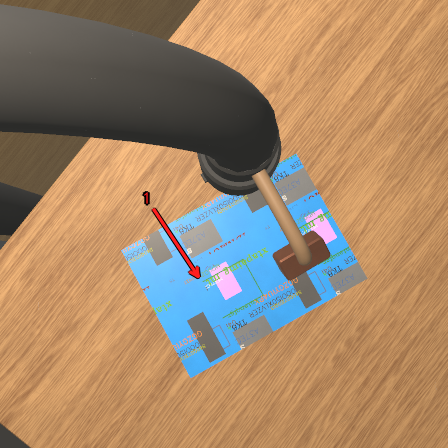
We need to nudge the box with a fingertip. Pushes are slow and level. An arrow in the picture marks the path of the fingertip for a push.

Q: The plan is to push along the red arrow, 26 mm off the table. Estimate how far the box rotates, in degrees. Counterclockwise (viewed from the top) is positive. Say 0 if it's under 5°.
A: 21
